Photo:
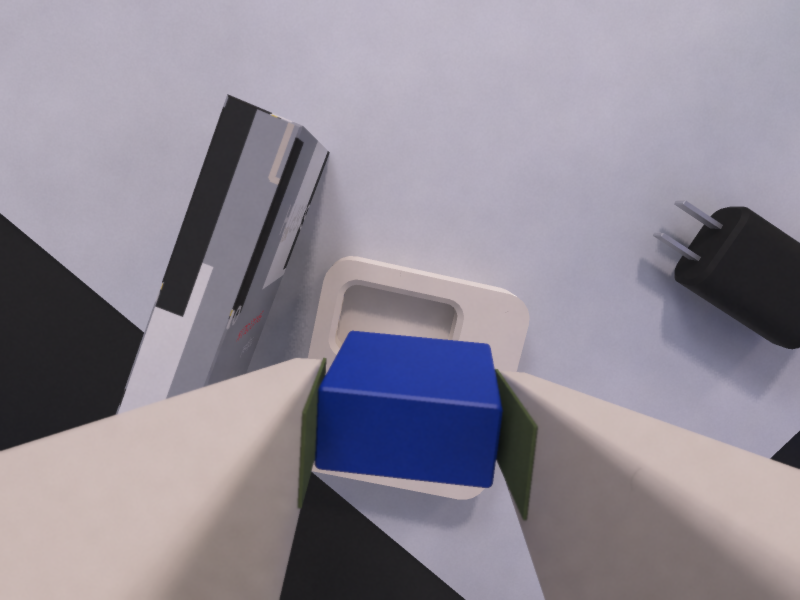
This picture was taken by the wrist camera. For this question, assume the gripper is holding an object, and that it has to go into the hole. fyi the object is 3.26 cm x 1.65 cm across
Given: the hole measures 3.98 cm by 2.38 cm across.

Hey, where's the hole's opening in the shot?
[396, 328]
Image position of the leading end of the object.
[416, 369]
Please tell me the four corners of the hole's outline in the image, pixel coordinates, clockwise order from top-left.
[346, 282], [460, 307], [445, 373], [332, 350]
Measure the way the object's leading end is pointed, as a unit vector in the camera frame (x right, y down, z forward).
[0.09, -0.26, 0.96]
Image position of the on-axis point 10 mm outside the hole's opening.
[397, 335]
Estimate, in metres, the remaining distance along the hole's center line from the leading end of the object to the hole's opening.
Unclear from nearly end-on: about 0.047 to 0.068 m. A look from the side would help.
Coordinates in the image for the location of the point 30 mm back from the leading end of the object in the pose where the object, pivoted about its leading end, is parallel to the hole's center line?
[425, 416]
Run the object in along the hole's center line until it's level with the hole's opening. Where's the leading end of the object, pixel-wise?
[405, 317]
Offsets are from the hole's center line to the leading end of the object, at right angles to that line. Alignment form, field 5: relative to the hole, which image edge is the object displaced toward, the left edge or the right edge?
Right edge
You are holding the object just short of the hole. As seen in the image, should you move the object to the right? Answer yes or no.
No
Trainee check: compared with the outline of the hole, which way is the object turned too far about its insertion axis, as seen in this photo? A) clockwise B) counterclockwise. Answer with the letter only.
B
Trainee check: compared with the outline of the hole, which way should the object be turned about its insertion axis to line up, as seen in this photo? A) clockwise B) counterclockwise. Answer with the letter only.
A
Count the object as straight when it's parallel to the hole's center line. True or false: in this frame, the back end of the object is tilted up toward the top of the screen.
False
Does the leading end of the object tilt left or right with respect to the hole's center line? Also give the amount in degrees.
Right, 7 degrees
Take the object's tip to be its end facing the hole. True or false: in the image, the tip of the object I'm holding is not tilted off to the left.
True
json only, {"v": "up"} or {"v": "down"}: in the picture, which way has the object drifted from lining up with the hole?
{"v": "up"}
